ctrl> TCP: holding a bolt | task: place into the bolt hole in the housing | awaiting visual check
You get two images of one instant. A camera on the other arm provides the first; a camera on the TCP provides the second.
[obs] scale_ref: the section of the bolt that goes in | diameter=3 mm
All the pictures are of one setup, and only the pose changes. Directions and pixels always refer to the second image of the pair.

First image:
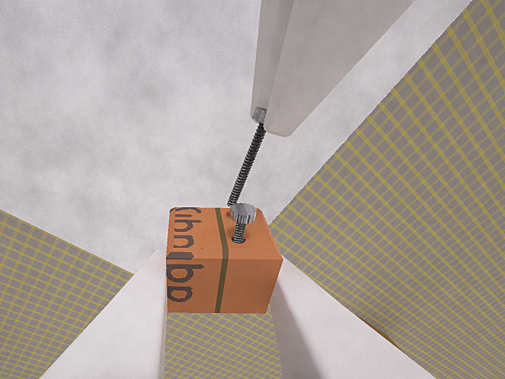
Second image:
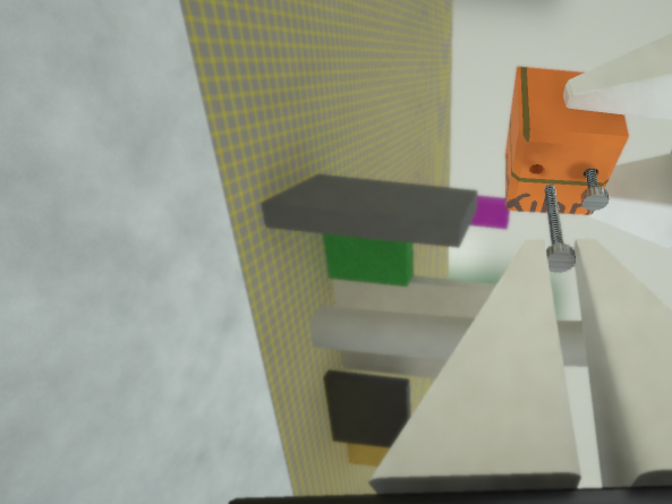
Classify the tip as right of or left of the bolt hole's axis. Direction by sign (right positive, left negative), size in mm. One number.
3.2
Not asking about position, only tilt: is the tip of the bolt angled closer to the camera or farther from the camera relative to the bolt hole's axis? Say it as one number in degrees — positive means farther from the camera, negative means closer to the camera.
14
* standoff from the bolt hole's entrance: 4.9 mm

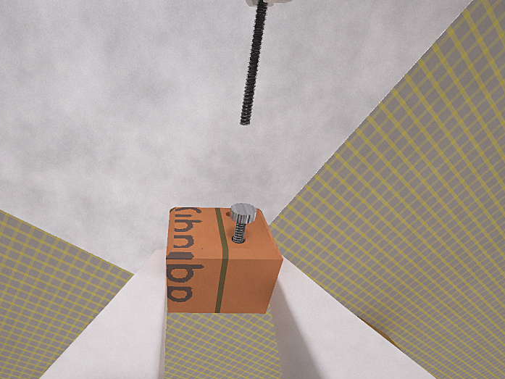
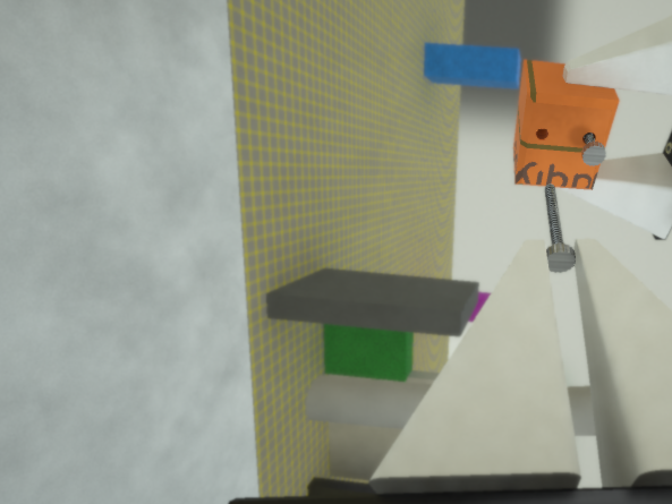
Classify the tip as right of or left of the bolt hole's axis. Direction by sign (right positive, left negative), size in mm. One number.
0.0
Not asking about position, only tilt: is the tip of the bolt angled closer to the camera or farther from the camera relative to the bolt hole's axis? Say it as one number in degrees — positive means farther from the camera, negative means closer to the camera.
0
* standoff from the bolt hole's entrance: 27.9 mm

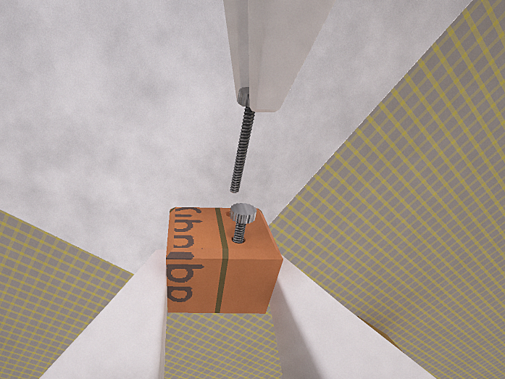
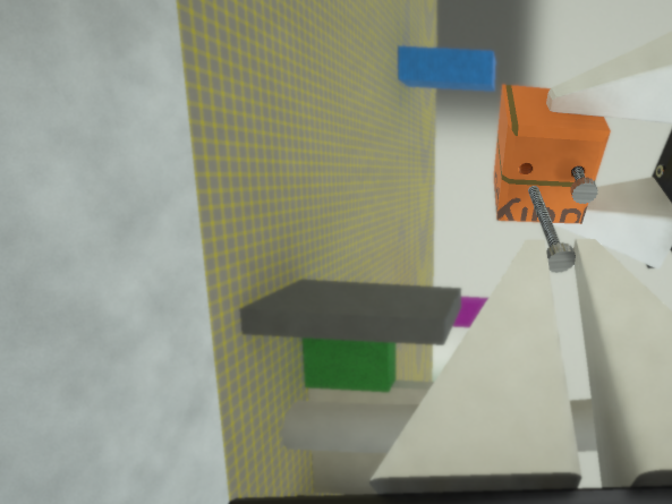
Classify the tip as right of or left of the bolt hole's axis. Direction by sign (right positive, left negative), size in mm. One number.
1.0
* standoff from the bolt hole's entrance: 8.8 mm
